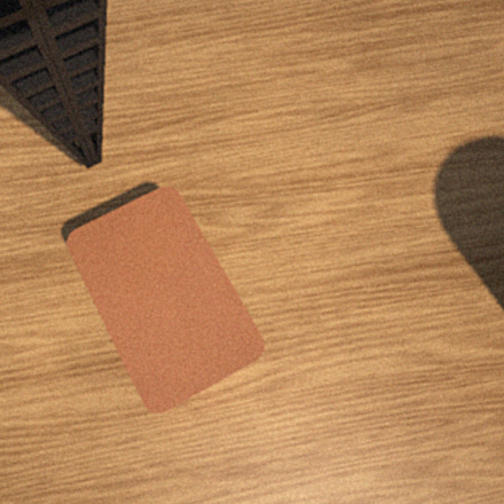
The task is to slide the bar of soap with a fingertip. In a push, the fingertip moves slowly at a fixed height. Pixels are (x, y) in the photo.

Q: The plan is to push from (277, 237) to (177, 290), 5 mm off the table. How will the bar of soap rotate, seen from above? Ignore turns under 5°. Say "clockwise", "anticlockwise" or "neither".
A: neither
